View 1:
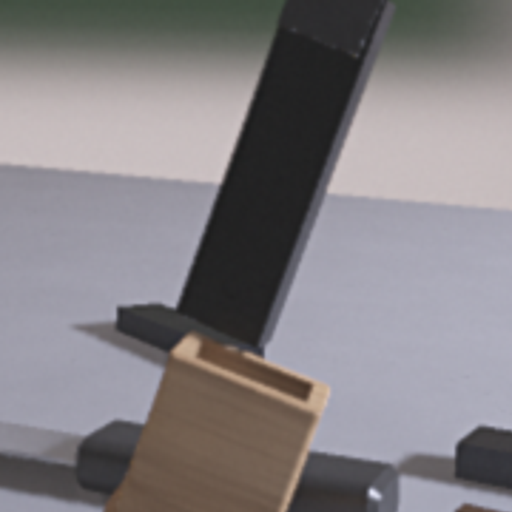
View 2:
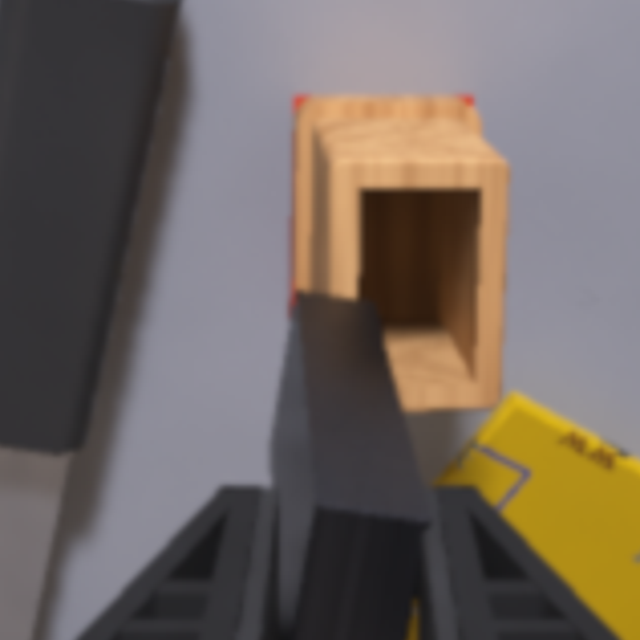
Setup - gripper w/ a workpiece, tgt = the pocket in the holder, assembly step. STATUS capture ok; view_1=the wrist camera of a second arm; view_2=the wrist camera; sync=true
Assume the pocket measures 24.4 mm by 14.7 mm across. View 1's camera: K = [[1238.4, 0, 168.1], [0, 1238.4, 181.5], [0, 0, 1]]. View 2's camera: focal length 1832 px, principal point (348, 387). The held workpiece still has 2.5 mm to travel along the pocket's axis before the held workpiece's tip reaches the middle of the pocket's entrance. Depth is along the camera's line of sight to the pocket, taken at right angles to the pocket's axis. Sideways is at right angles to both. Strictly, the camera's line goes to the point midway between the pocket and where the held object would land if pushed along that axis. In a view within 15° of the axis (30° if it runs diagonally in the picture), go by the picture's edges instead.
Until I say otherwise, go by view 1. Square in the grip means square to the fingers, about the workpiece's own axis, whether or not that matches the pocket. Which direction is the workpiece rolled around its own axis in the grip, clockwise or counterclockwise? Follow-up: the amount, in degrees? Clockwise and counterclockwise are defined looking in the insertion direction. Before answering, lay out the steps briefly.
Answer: Across its tip, its midline runs from (181, 309) to (263, 346)
Square in the fingers, that would run from (179, 310) to (265, 344)
So it's rolled about 10° clockwise
Answer: 10 degrees clockwise

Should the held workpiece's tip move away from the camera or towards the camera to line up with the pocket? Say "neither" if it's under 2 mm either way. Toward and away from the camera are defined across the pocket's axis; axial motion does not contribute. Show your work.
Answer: View 1: tip at (222, 327), pocket at (253, 369)
View 2: tip at (321, 372), pocket at (418, 287)
Let g be the gap along the axis, d the offset away from view 1's camera, and s the offset to the right in view 1
s ≈ -8.7 mm
In view 1 it looks 5.8 mm out along the axis: 0.96 g + 0.28 d + 0.01 s = 5.8
In view 2 it looks -14.9 mm across the axis (right is positive): -0.91 d + 0.41 s = -14.9
Solving: g = 2.5 mm, d = 12.5 mm
Answer: towards

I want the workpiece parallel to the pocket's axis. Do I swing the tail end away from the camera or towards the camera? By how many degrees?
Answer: 2 degrees towards

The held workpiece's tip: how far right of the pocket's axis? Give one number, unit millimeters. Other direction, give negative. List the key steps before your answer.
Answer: Tip at (222, 327), pocket at (253, 369)
Gap along the axis ≈ 2.5 mm
Pushed straight in, it lands at (218, 338)
Its miss has a component of 43.3 px left
Scale that way ≈ 4.97 px/mm
Offset = 43.3 / 4.97 = 8.7 mm
Answer: -8.7

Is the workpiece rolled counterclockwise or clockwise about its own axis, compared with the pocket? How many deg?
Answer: 9 degrees clockwise

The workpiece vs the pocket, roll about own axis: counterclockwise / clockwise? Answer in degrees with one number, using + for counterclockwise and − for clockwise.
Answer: -9

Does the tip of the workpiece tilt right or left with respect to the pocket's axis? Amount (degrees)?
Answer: 0 degrees

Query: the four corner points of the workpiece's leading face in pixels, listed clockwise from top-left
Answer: (173, 312), (189, 307), (270, 343), (257, 349)

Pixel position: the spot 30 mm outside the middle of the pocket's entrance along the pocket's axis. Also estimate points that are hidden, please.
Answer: (305, 228)

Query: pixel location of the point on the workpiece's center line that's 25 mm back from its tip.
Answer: (263, 215)

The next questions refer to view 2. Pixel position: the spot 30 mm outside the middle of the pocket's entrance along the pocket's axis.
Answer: (453, 354)

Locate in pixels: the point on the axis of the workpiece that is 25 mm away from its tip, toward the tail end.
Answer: (329, 436)

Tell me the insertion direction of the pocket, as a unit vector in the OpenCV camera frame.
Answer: [-0.09, -0.28, 0.96]

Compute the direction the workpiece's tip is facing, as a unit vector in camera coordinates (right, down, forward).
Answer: [-0.05, -0.28, 0.96]

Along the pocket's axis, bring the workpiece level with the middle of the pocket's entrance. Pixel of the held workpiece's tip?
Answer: (319, 366)

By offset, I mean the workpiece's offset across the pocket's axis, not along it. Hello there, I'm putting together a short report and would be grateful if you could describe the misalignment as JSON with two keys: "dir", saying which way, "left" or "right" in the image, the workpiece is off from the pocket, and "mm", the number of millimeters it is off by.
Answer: {"dir": "left", "mm": 14.4}
